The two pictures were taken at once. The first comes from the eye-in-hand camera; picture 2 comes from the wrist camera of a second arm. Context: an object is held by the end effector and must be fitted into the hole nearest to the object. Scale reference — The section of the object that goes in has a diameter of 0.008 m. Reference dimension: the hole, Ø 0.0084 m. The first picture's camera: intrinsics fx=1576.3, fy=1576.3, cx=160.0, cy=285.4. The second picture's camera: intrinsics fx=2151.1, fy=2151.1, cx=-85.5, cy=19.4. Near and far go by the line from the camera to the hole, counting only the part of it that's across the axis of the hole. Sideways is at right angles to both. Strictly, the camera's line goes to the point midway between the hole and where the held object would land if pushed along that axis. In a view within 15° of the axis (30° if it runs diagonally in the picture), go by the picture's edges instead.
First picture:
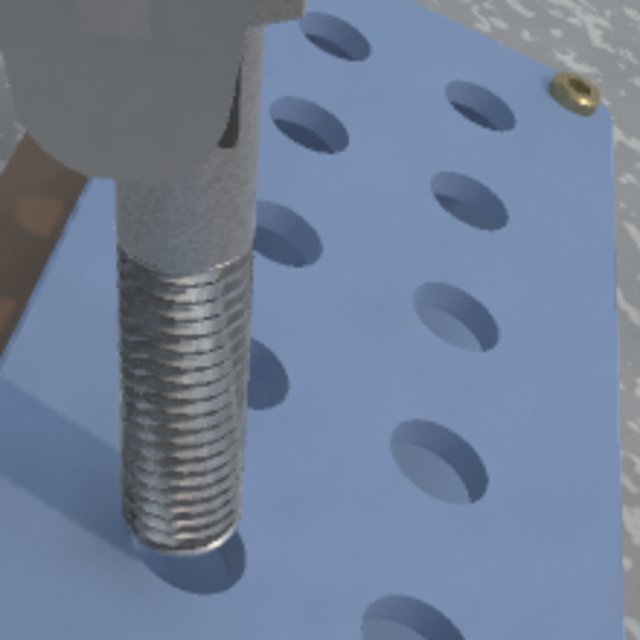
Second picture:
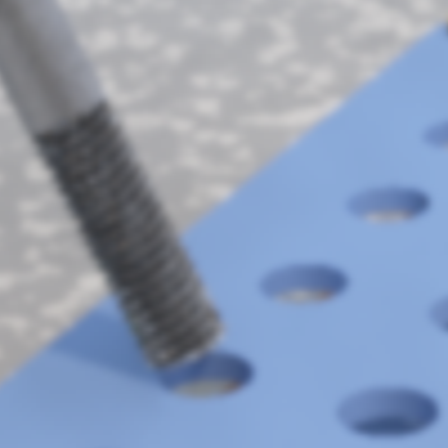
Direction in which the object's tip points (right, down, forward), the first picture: [0.00, 0.76, 0.66]
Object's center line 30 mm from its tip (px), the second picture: (33, 49)

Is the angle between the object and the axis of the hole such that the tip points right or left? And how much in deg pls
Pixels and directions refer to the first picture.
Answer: Right, 19 deg

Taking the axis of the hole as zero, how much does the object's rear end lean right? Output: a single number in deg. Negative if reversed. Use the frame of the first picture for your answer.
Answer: -19
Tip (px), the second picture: (188, 348)
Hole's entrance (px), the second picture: (206, 374)

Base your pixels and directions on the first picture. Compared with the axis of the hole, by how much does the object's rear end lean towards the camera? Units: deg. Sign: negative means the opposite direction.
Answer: +9
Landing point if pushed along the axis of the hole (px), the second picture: (190, 372)
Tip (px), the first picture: (181, 513)
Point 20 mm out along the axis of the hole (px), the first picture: (316, 336)
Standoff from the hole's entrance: 2.4 mm
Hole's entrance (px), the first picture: (188, 542)

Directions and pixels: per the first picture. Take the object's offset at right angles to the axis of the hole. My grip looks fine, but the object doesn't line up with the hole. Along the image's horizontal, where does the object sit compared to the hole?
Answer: To the left of it.

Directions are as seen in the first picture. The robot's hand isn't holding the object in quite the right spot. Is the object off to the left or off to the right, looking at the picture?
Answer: It's off to the left.
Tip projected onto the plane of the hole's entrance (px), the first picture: (168, 535)
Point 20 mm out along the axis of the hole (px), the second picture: (184, 164)
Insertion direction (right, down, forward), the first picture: [-0.37, 0.71, 0.61]
